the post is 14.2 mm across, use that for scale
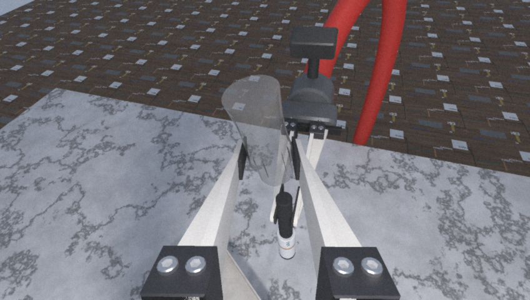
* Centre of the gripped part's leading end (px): [276, 171]
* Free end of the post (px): [283, 198]
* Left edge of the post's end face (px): [276, 198]
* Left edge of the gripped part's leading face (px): [259, 174]
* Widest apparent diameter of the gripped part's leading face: 34 px
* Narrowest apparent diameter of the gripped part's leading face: 27 px
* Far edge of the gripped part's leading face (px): [275, 158]
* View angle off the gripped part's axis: 38.0°
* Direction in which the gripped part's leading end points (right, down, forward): [0.23, 0.65, 0.73]
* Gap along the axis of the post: 33 mm
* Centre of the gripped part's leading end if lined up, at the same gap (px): [282, 175]
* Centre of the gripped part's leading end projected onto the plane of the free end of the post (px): [278, 194]
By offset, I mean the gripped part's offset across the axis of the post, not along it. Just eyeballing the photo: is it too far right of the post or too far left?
It's too far left.
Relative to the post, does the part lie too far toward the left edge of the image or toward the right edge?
It lies too far toward the left edge.
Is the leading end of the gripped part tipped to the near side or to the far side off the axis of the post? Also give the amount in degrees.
0.2° to the near side
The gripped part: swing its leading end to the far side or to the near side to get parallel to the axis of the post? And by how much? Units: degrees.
0.2° to the far side
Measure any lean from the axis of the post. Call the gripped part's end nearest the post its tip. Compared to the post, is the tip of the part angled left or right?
Right.
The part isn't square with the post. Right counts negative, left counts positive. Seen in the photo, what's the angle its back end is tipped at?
8.1°
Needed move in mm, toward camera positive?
4 mm
